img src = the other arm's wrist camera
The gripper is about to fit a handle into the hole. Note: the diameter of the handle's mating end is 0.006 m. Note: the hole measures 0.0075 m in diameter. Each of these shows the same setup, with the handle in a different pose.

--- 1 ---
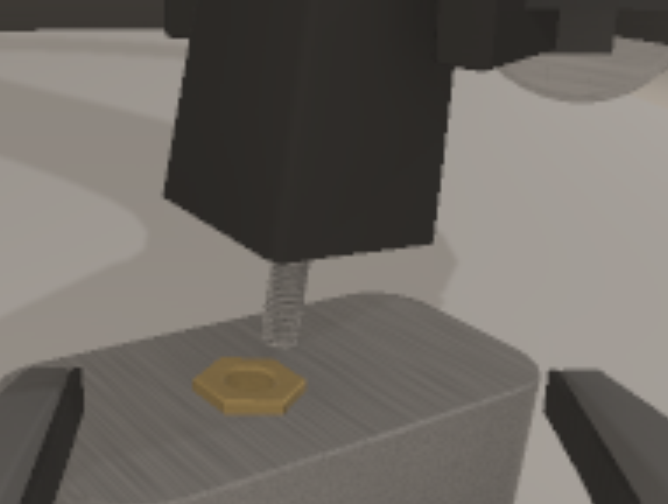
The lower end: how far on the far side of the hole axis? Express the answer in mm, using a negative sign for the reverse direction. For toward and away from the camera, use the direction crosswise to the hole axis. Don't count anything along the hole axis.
+7.7
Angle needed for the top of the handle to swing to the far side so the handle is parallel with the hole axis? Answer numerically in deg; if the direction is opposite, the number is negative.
+1.1
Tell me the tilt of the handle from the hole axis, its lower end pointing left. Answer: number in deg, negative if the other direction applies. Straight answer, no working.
+3.8
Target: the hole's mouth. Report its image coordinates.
(250, 378)
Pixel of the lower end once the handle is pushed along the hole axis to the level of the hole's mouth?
(277, 357)
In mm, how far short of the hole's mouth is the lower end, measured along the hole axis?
3.1 mm

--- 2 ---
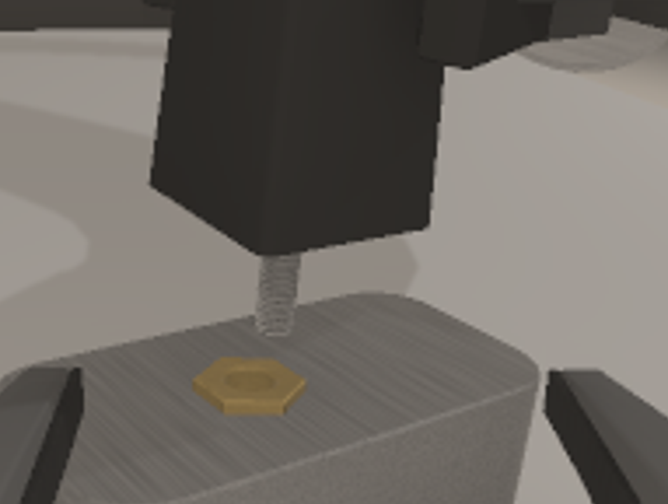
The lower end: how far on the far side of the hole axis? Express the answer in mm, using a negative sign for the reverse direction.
+5.0
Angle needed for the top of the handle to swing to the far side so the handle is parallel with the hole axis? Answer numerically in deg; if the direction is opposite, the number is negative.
+4.2
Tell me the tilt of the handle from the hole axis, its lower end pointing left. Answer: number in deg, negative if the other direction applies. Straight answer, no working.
+2.4
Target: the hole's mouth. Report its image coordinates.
(250, 378)
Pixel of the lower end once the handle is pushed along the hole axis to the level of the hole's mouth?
(270, 364)
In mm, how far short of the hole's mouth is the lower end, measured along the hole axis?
6.2 mm

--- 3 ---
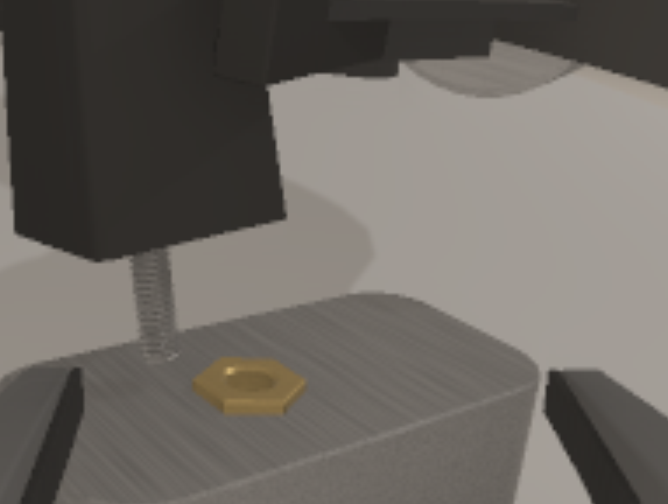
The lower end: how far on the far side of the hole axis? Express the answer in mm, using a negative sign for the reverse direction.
+1.4
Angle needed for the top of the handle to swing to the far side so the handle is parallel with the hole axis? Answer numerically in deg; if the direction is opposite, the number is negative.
-5.2
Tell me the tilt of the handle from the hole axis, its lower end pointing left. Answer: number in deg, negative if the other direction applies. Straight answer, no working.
-7.7
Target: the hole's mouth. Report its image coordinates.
(250, 378)
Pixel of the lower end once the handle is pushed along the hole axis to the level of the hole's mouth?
(160, 370)
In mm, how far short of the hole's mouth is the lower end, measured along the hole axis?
2.4 mm

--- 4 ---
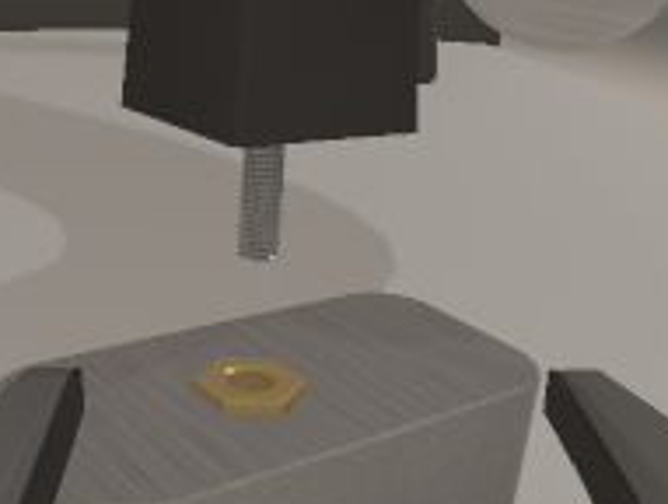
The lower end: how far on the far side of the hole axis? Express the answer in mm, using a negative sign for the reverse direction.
0.0
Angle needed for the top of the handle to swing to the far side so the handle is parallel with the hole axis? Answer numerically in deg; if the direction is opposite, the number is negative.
0.0
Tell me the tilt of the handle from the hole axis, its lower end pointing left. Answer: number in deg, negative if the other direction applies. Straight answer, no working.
0.0
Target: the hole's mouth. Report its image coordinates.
(250, 378)
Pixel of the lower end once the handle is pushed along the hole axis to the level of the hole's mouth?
(250, 378)
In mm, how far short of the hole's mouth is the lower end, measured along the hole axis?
19.2 mm

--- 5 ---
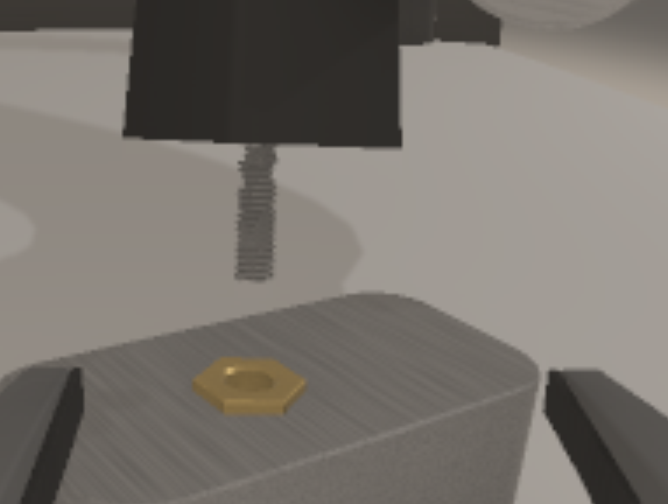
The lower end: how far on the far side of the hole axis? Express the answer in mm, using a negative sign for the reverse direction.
+3.2
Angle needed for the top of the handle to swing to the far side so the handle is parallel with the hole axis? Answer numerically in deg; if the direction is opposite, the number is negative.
-11.8
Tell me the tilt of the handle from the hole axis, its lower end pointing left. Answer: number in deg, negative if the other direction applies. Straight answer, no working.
-1.3
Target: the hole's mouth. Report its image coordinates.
(250, 378)
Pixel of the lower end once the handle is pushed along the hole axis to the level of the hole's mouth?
(248, 368)
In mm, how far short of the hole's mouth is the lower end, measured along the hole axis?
14.3 mm

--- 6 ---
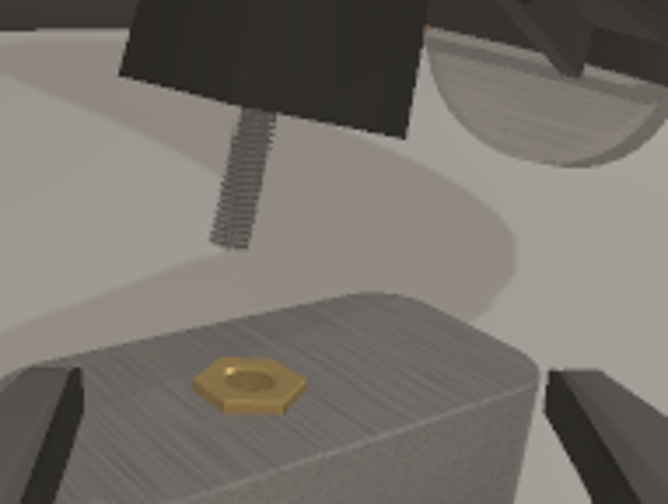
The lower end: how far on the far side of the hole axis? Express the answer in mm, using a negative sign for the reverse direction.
-1.6
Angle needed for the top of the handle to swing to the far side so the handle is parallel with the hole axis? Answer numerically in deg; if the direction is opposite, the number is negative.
-8.5
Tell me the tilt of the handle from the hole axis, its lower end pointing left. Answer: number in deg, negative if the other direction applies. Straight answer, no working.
+9.1
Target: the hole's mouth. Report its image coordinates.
(250, 378)
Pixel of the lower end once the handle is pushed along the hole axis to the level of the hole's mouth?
(222, 381)
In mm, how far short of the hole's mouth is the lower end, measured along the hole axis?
20.9 mm

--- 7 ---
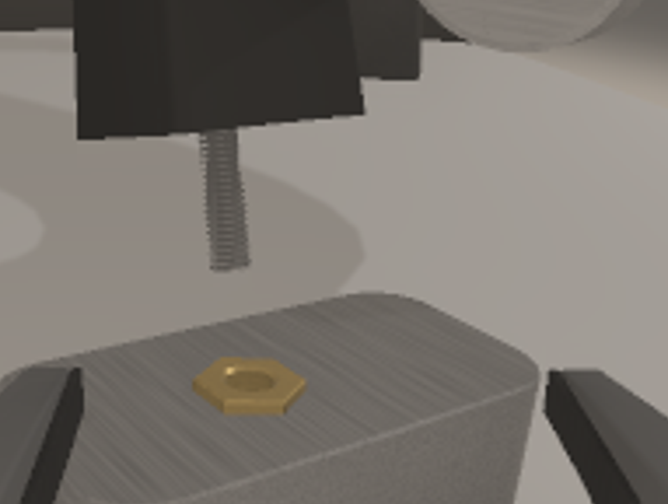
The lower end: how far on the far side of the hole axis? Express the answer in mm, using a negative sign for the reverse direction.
-1.5
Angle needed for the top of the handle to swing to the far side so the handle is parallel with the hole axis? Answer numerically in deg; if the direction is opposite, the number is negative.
-9.9
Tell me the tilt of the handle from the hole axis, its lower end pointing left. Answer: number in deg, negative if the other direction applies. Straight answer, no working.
-8.4
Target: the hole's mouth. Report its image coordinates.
(250, 378)
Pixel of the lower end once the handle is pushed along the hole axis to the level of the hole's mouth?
(225, 381)
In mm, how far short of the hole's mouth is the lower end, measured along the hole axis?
17.5 mm
